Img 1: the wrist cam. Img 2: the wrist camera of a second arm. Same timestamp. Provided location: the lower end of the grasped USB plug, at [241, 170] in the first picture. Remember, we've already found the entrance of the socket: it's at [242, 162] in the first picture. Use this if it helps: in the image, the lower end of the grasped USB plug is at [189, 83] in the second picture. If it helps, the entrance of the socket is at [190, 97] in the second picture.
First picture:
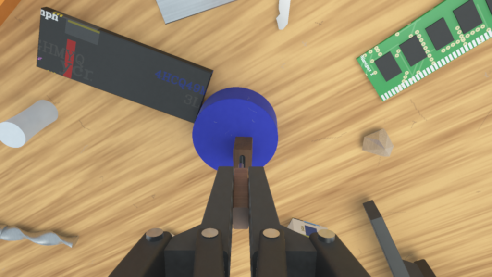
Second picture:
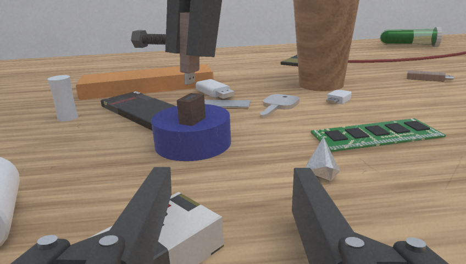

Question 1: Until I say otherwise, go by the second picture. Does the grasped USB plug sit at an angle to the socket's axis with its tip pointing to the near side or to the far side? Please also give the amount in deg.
near side, 0.9°
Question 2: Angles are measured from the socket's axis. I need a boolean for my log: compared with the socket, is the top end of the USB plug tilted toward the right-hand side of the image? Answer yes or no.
yes
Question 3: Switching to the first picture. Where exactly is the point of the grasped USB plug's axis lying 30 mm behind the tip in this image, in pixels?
[240, 205]
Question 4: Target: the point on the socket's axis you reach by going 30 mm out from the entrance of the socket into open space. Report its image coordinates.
[238, 198]
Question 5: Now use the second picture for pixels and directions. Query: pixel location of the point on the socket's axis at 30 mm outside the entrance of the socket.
[185, 45]
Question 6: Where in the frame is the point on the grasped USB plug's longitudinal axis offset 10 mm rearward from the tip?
[189, 66]
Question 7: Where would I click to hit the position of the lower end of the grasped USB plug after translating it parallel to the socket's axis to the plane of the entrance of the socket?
[190, 97]
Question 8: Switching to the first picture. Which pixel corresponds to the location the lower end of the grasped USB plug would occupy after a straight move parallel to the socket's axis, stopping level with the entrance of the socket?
[242, 161]
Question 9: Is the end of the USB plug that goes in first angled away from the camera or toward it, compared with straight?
away
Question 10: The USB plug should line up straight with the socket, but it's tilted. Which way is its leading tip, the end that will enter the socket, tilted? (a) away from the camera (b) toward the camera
a
